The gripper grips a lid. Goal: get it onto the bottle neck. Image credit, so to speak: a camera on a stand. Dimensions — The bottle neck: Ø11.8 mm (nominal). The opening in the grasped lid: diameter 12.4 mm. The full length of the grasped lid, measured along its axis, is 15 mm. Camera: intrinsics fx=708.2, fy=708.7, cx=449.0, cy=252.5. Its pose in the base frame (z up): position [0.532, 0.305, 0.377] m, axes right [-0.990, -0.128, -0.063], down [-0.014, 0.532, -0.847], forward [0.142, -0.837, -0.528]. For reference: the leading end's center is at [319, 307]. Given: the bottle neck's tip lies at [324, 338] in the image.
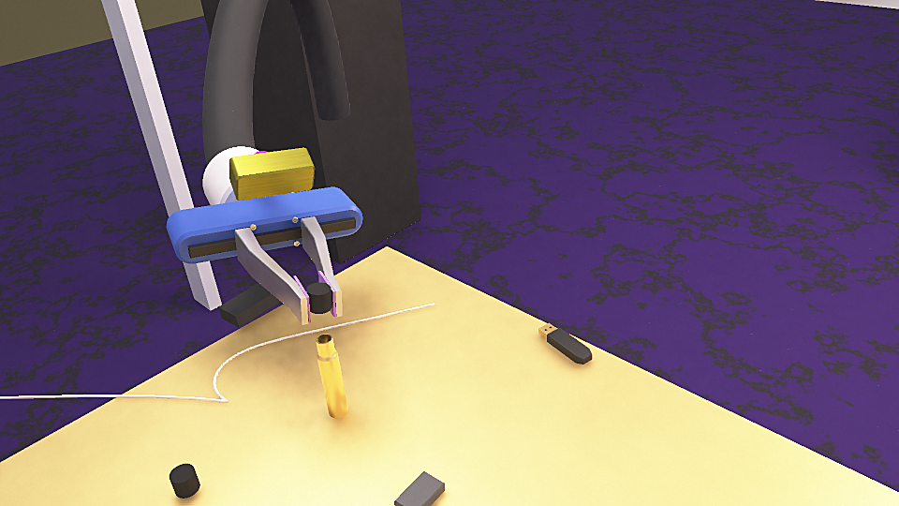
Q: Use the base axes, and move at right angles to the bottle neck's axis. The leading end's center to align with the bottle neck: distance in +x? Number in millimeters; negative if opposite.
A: 0
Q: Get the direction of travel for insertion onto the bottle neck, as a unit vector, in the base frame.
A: [0.00, 0.00, -1.00]
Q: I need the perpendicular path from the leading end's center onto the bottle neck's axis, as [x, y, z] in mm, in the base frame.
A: [-0.4, 4.3, 0.0]
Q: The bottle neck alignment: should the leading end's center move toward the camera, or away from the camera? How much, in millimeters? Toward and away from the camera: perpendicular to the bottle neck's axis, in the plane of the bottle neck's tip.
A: toward, 4 mm
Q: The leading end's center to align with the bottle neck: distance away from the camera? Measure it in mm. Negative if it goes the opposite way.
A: -4
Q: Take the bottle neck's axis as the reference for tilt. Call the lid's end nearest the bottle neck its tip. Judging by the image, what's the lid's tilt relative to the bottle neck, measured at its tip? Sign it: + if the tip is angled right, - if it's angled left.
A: -7°
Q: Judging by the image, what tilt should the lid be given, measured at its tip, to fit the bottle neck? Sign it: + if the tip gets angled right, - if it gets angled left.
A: 7°
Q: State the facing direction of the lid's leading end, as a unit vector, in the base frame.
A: [0.09, 0.08, -0.99]
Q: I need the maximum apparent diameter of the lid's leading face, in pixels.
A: 24 px
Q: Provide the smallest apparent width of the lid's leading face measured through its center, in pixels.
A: 13 px
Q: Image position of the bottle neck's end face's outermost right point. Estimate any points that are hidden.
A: [332, 336]
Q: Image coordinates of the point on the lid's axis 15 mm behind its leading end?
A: [318, 289]
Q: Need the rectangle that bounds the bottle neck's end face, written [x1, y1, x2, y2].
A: [315, 333, 332, 344]
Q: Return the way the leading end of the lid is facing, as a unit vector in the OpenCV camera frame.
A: [-0.04, 0.88, 0.47]
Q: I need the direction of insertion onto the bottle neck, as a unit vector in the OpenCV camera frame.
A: [0.06, 0.85, 0.53]
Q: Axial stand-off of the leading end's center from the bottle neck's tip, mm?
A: 24 mm
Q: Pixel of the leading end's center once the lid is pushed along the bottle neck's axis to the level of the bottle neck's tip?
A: [325, 334]
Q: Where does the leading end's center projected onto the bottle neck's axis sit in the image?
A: [318, 311]
